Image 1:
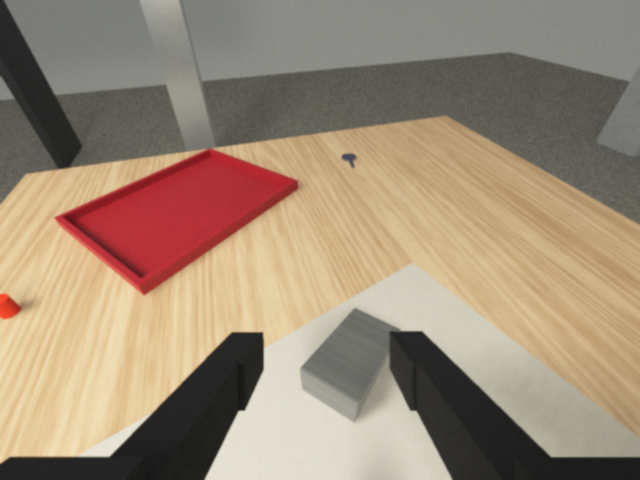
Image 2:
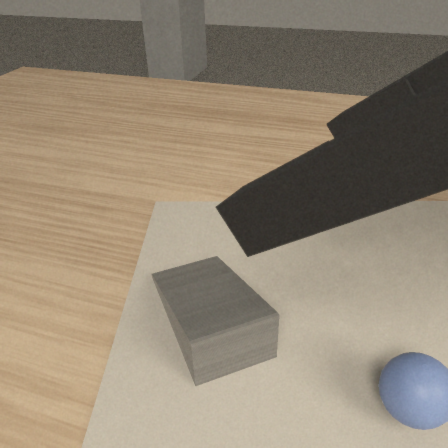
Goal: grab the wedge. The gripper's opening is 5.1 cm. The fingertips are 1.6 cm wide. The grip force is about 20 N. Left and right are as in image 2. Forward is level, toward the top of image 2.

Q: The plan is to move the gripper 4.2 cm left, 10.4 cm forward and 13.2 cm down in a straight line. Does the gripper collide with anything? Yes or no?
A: Yes
